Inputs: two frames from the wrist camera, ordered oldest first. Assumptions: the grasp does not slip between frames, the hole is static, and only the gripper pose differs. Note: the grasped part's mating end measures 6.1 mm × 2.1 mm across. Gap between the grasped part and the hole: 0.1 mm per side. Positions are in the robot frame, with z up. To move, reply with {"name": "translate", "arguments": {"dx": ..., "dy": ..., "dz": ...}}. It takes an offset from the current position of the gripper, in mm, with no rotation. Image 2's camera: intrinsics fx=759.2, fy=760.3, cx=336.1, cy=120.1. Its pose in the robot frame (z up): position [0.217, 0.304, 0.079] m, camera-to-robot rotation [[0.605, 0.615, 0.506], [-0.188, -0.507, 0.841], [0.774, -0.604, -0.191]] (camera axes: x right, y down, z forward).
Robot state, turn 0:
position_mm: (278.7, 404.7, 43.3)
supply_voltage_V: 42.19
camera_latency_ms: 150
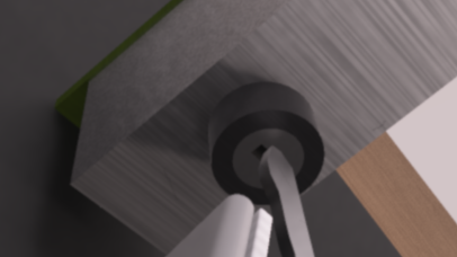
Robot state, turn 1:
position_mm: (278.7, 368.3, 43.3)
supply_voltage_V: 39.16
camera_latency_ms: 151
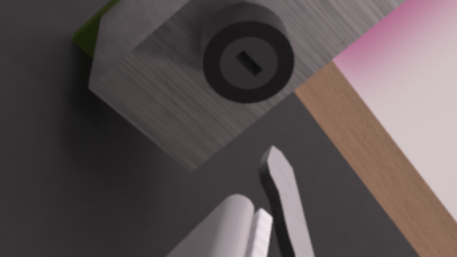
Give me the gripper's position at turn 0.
(278.7, 404.7, 43.3)

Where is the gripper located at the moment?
(278.7, 368.3, 43.3)

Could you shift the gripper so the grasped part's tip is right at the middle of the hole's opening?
{"name": "translate", "arguments": {"dx": 2.7, "dy": 40.0, "dz": -2.5}}

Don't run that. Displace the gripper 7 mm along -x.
{"name": "translate", "arguments": {"dx": -7.0, "dy": 0.0, "dz": 0.0}}
